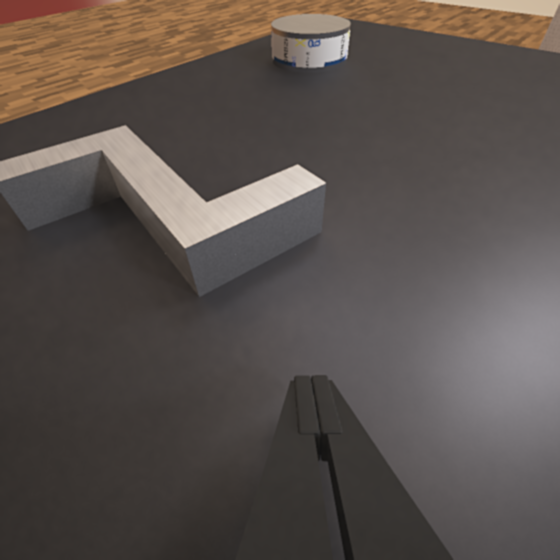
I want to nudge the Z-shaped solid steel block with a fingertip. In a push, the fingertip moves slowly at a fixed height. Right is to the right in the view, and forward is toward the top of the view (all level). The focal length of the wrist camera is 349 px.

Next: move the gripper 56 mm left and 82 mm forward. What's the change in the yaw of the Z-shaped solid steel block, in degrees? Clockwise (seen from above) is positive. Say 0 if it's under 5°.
0

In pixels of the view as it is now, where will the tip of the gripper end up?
(190, 234)

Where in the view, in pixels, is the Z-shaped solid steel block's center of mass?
(157, 199)
